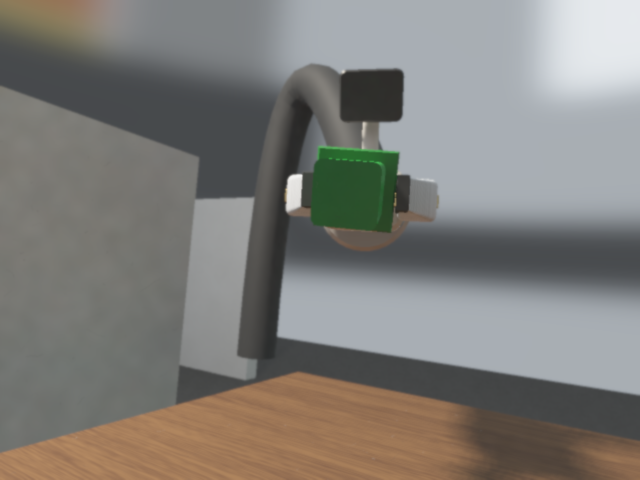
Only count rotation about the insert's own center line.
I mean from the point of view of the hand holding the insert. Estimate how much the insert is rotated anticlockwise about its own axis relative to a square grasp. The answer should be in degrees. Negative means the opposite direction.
3
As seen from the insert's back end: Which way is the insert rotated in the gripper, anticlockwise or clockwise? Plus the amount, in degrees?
Anticlockwise, 3°
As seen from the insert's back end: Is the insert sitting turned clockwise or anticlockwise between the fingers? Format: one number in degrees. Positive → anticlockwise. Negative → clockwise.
3
